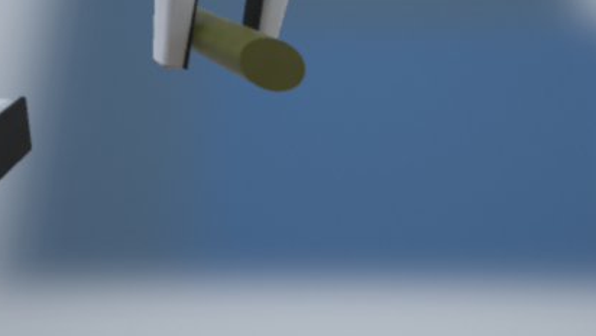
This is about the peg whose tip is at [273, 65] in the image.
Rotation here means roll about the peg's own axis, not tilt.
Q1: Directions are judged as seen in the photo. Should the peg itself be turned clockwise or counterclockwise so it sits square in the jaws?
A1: Counterclockwise
